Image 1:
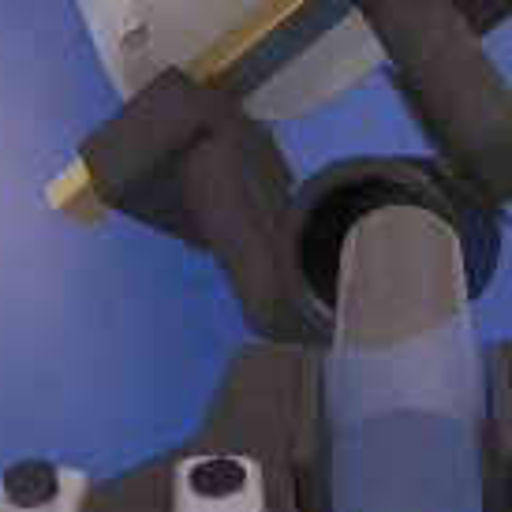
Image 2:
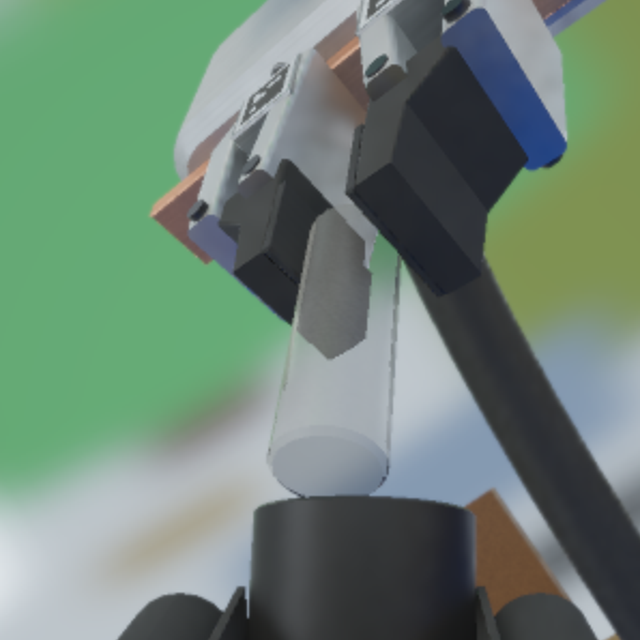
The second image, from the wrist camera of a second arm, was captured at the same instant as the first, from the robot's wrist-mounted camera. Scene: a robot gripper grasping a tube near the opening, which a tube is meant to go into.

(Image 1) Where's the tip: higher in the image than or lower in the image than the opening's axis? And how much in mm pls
1.8 mm lower
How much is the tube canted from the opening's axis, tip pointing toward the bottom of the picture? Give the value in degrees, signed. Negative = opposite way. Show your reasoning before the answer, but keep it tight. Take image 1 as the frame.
Tip at [401, 257]
30 mm back along its center line: [404, 380]
If it were straight, that would be at [330, 278]
The difference has a component of 119.3 px toward the bottom of the picture
At about 9.45 px/mm, that's 119.3 / 9.45 = 12.6 mm
Its back end leans asin(12.6 / 30) = 25° that way, so its tip points toward the top of the picture
Final answer: -25
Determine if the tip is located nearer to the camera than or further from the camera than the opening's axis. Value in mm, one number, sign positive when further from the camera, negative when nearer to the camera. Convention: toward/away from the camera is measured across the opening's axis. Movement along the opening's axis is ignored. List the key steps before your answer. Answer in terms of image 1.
Image 1: tip at [401, 257], opening at [366, 252]
Image 2: tip at [327, 471], opening at [365, 513]
Let g be the gap along the axis, d the offset away from image 1's camera, and s the offset downward in image 1
s ≈ 1.8 mm
In image 1 it looks -4.2 mm out along the axis: 0.28 g + 0.96 d - 0.02 s = -4.2
In image 2 it looks 5.1 mm out along the axis: 0.99 g + 0.06 d - 0.13 s = 5.1
Solving: g = 5.8 mm, d = -6.0 mm
Final answer: -6.0
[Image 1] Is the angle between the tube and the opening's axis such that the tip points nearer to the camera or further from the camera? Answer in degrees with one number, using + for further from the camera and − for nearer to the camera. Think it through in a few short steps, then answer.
Tip at [401, 257]
30 mm back along its center line: [404, 380]
If it were straight, that would be at [330, 278]
The difference has a component of 35.5 px nearer to the camera
At about 9.03 px/mm, that's 35.5 / 9.03 = 3.9 mm
Its back end leans asin(3.9 / 30) = 7° that way, so its tip points further from the camera
Final answer: 7
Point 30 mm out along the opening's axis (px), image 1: [291, 272]
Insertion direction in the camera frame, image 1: [0.24, -0.07, 0.97]
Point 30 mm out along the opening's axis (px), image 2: [370, 280]
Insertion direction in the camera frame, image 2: [-0.01, 0.98, -0.22]
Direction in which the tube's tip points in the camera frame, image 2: [-0.04, 0.78, -0.62]
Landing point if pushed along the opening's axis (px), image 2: [325, 517]
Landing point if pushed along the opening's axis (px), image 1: [412, 254]
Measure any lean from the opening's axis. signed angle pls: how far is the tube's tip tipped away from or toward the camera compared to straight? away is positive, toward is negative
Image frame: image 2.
-26°
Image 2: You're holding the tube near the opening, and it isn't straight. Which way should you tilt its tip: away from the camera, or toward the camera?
away
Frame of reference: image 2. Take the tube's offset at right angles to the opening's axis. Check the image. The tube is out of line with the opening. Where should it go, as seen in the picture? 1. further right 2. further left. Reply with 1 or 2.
1
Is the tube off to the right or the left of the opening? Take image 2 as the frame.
It's off to the left.
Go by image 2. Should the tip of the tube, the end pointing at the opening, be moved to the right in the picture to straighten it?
Yes
